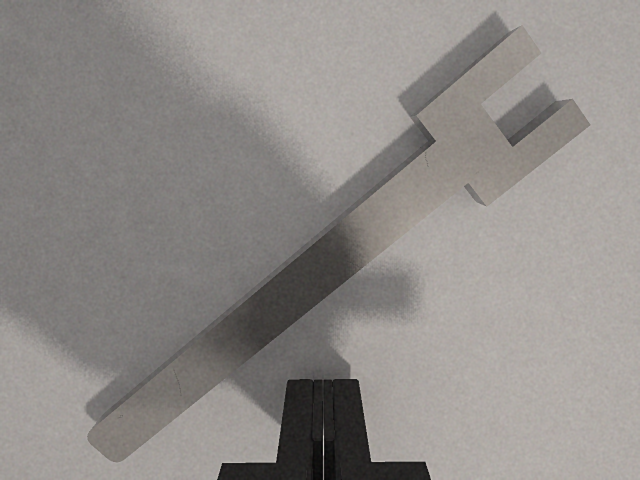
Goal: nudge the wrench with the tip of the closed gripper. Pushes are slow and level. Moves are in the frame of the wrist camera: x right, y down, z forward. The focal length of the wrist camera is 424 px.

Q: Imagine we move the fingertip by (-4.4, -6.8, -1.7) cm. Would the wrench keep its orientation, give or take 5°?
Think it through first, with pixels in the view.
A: The push goes from (323, 412) to (149, 171).
In the view, it goes mostly up.
The center of mass is at (323, 263).
The push's line passes left of the center of mass.
Pushing up, left of the center of mass, turns it clockwise.
Answer: No
